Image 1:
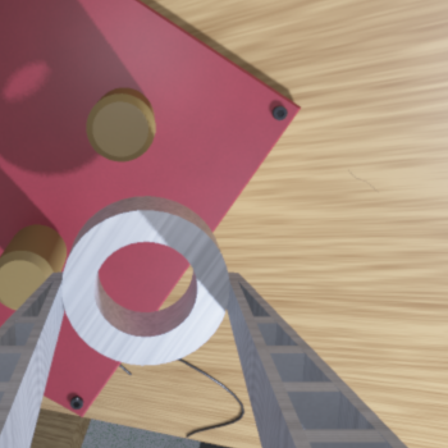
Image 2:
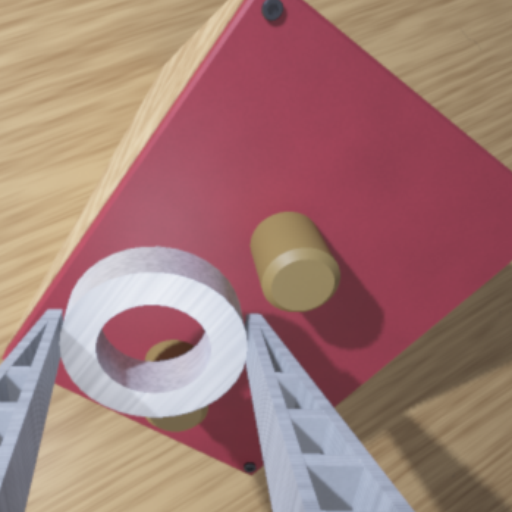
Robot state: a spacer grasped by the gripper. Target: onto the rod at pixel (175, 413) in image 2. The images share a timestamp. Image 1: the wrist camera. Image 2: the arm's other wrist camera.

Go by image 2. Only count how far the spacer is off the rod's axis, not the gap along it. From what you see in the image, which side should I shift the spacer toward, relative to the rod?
The right

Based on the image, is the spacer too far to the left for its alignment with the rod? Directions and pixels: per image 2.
Yes

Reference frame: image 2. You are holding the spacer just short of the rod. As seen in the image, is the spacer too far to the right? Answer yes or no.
No

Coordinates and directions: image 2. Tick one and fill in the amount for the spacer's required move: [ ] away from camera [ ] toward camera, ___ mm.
Away from camera, 38.6 mm

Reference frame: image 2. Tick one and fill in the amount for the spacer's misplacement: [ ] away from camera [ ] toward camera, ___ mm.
Toward camera, 38.6 mm
